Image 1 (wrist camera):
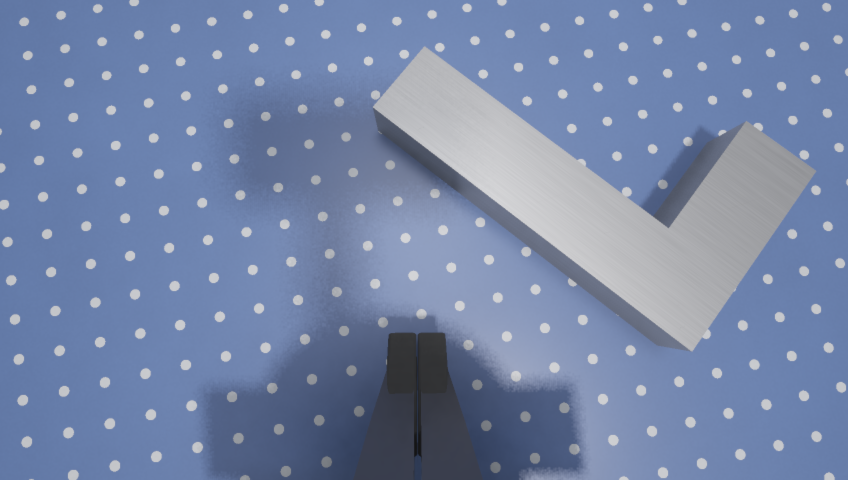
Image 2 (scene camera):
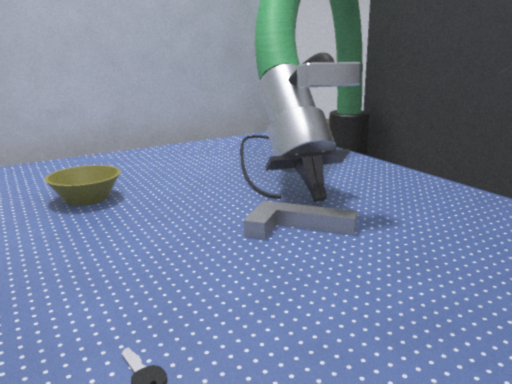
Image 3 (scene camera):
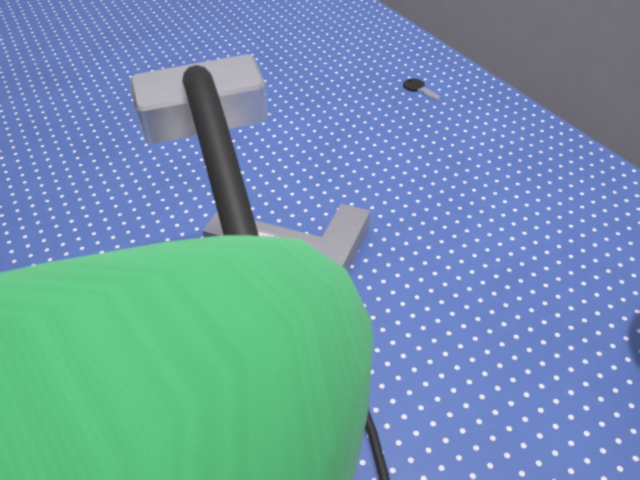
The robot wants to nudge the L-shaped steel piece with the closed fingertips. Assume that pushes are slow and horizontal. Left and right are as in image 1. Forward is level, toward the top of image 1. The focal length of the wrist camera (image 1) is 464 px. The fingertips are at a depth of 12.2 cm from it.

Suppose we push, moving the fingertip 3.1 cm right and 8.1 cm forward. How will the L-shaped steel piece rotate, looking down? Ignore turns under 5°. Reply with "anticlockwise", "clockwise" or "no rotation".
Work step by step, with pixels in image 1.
The push goes from (417, 345) to (525, 58).
In image 1, it goes mostly up.
The center of mass is at (591, 201).
The push's line passes left of the center of mass.
Pushing up, left of the center of mass, turns it clockwise.
Answer: clockwise

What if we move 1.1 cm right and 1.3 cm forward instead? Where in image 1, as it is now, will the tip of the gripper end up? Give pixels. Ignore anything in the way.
(458, 294)
